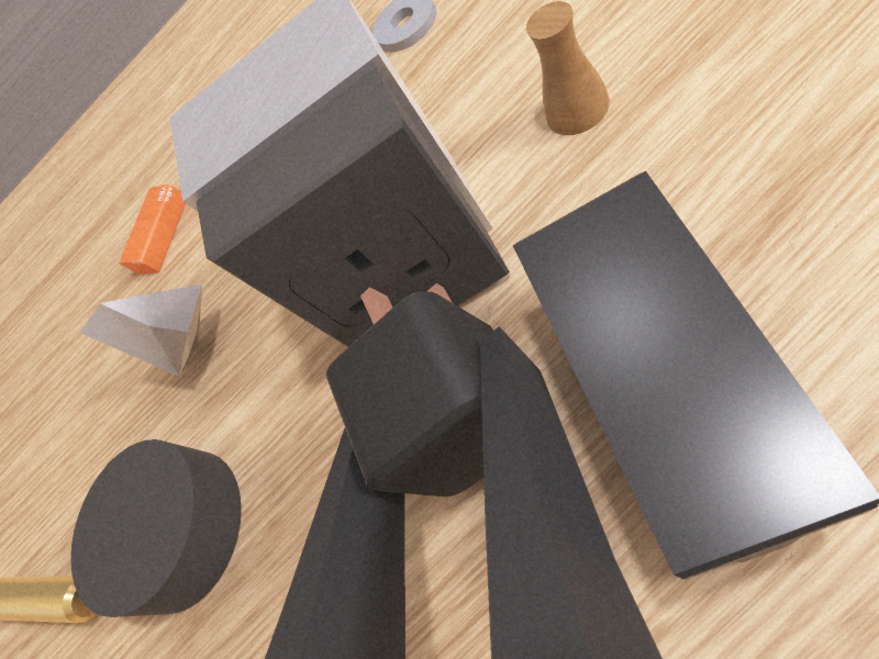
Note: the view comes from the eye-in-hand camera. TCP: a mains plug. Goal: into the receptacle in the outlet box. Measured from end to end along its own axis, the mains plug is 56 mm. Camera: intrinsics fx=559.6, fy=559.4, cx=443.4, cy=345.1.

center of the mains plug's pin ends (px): [389, 302]
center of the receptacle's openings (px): [373, 273]
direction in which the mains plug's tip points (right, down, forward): [-0.40, -0.75, 0.53]
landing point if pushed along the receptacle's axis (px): [385, 293]
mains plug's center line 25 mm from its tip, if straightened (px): [414, 367]
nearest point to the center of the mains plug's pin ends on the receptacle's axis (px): [376, 282]
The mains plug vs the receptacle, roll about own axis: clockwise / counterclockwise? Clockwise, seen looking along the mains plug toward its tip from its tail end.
counterclockwise
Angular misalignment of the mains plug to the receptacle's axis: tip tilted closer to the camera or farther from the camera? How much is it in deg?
1.2 degrees farther
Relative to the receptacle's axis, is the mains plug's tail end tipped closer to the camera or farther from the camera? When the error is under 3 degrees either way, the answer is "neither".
neither
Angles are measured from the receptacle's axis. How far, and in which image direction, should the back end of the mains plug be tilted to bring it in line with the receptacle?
3.9° to the left
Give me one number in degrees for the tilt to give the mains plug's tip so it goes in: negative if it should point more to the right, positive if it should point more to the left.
-3.9°
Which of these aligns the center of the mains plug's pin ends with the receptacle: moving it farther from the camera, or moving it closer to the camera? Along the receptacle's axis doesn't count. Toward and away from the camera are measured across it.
closer
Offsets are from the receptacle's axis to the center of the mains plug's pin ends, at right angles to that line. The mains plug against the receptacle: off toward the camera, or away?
away
